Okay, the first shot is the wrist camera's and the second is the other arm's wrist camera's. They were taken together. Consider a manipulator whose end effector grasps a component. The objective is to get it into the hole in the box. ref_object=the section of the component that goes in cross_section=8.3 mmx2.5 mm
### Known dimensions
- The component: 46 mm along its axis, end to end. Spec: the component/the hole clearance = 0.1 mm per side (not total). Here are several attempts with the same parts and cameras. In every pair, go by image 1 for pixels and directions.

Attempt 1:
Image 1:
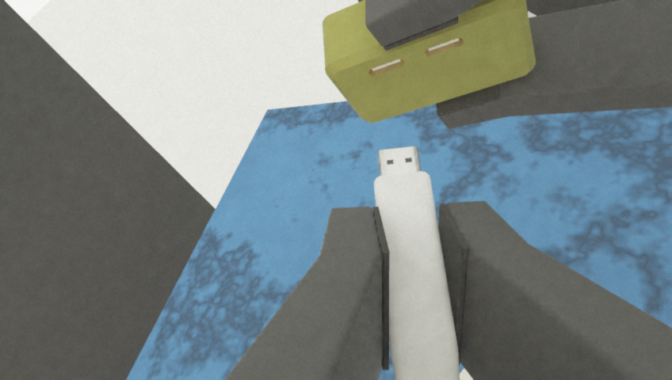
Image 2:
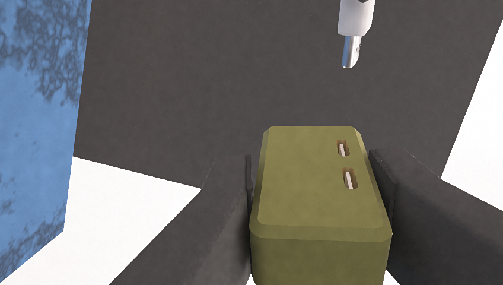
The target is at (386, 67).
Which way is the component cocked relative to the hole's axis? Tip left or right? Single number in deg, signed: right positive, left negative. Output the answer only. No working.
0
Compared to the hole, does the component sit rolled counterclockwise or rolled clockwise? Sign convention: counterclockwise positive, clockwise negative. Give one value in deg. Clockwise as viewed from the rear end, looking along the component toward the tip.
-18
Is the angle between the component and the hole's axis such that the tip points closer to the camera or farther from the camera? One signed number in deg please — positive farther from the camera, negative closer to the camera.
3
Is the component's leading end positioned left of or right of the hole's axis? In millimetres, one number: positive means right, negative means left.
0.0
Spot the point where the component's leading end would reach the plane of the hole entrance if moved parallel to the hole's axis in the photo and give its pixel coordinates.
(386, 67)

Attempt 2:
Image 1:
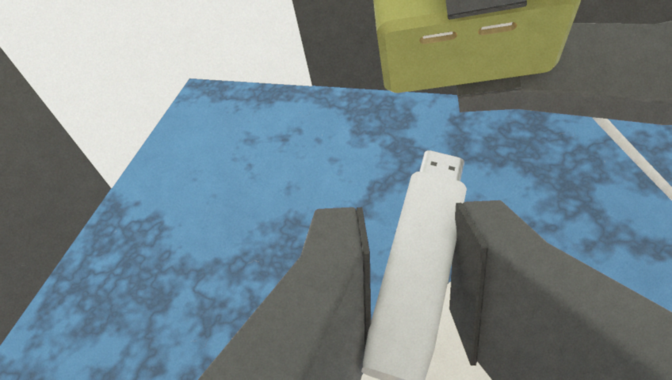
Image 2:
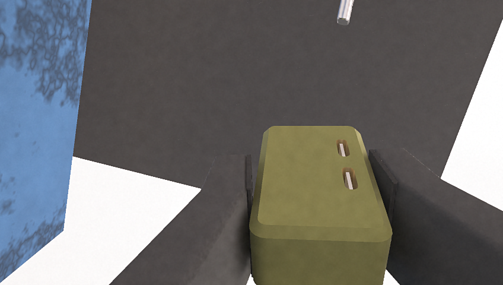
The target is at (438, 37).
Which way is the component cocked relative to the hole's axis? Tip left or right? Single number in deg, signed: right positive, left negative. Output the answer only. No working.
17
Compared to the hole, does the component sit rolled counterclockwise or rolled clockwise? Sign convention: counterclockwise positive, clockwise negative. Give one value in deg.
-10
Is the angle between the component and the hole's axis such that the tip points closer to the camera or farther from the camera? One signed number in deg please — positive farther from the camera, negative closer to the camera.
14
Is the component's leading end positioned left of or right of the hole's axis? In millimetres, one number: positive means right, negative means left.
-2.8
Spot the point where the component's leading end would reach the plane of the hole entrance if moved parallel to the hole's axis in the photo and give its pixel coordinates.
(426, 45)

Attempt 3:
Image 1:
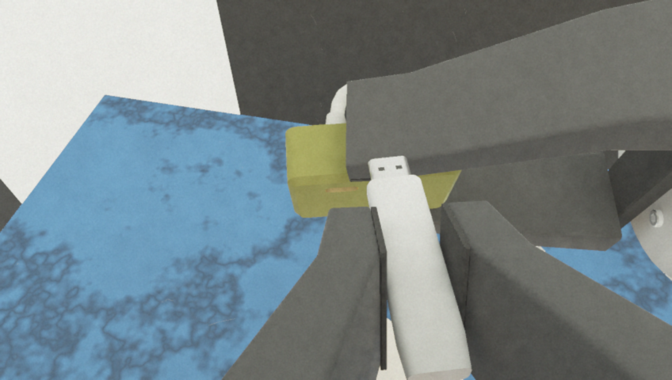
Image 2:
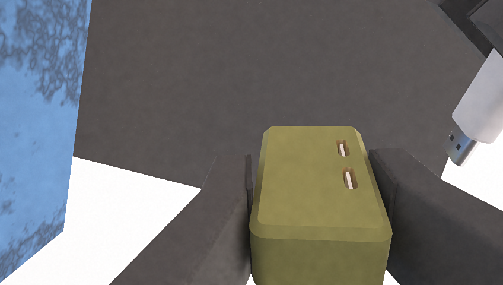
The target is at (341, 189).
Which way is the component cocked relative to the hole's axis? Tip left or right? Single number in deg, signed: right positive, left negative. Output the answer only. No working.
-3
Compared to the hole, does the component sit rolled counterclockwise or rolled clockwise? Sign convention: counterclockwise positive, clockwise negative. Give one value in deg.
0
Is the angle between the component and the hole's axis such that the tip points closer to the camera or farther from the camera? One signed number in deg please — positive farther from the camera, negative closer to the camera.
17
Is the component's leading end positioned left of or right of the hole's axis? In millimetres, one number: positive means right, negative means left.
11.2
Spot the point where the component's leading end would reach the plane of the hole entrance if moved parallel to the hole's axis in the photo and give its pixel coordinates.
(385, 146)

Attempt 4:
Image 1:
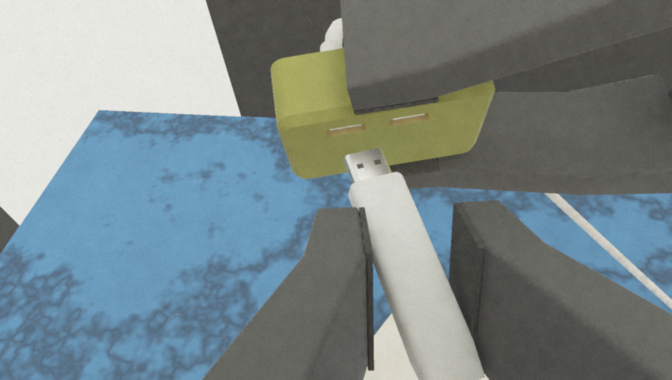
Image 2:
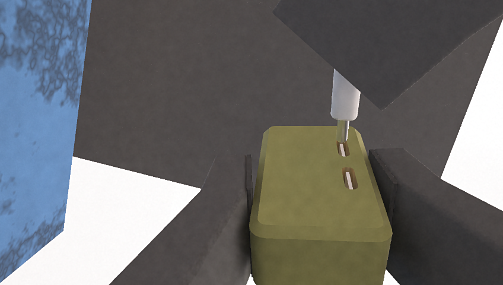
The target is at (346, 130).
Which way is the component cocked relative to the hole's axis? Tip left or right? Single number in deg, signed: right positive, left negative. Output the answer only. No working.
-10
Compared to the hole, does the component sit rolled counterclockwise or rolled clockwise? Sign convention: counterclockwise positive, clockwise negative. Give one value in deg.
-10
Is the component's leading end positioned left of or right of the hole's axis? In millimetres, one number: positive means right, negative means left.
2.3
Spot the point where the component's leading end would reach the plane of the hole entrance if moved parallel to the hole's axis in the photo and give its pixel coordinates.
(357, 130)

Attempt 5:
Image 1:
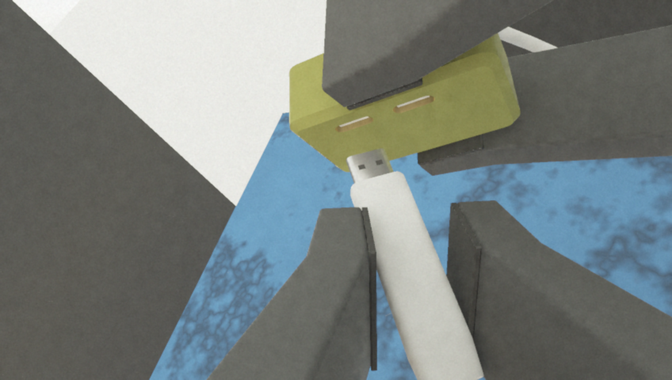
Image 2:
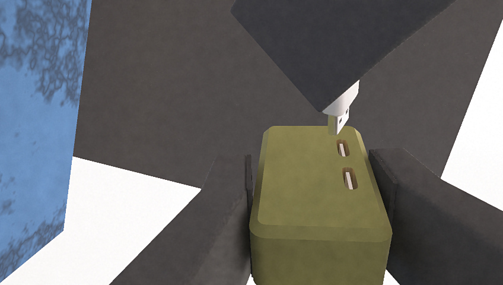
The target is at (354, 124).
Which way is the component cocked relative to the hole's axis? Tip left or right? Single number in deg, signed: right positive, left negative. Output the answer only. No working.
-14
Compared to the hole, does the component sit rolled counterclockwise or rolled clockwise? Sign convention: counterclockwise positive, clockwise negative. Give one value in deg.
-28
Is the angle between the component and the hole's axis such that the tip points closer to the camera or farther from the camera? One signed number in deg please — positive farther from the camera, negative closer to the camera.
3
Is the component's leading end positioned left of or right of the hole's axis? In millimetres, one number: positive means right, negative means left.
1.8
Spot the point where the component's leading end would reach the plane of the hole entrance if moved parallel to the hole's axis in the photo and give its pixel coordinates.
(362, 126)
